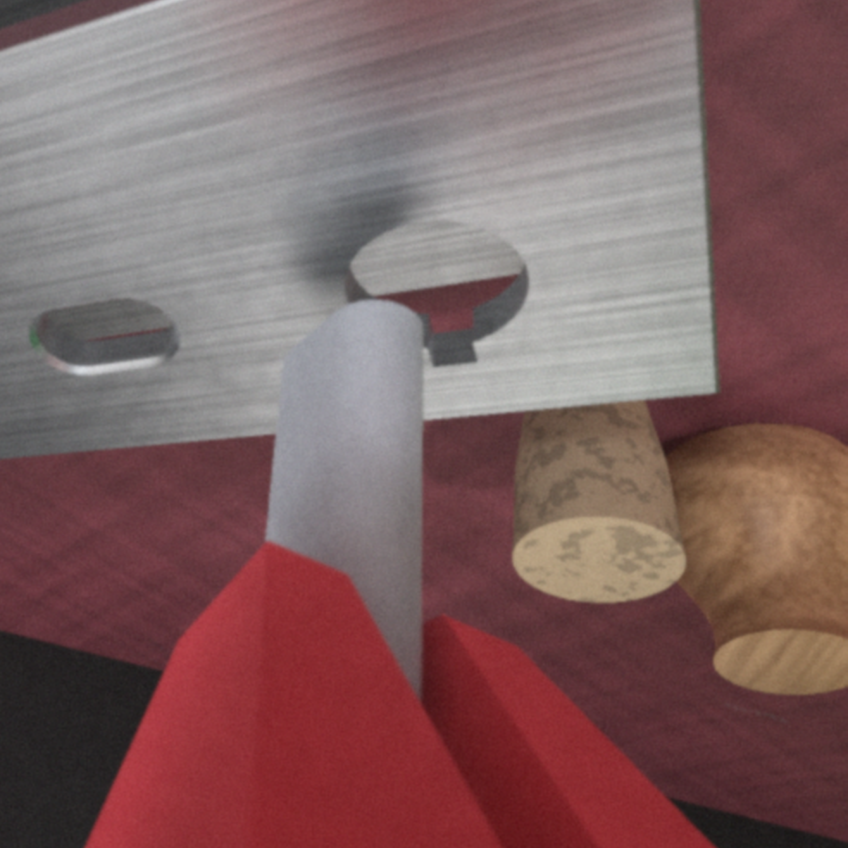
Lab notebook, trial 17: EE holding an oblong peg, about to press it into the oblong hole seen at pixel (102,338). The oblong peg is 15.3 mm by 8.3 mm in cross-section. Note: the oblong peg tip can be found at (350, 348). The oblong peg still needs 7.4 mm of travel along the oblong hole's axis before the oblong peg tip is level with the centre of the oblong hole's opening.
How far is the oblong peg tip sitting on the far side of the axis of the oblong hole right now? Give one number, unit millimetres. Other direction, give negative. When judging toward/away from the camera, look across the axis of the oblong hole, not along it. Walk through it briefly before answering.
Leading end at (350, 348), oblong hole at (102, 338)
Gap along the axis ≈ 7.4 mm
Pushed straight in, it lands at (355, 294)
Its miss has a component of 91.0 px towards the camera
Scale that way ≈ 6.78 px/mm
Offset = 91.0 / 6.78 = 13.4 mm
So: -13.4
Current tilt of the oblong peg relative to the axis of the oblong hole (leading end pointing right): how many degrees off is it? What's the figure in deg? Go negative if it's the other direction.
-3
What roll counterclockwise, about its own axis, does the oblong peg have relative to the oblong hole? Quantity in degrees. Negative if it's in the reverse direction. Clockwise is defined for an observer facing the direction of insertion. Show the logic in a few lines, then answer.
Across its leading end, its midline runs from (312, 331) to (386, 365)
Matched to the oblong hole, that would run from (338, 320) to (361, 374)
So it's rolled about 39° counterclockwise
So: 39
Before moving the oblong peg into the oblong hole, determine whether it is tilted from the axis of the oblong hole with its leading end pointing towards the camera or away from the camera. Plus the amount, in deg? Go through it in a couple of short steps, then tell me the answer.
Leading end at (350, 348)
20 mm back along its center line: (339, 538)
If it were straight, that would be at (331, 523)
The difference has a component of 13.8 px away from the camera
At about 7.08 px/mm, that's 13.8 / 7.08 = 1.9 mm
Its rear end leans asin(1.9 / 20) = 5° that way, so its leading end points towards the camera
So: 5° towards
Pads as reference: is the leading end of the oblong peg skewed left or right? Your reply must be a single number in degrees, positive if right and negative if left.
-1
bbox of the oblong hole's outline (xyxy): [34, 303, 172, 370]
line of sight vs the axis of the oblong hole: 48°
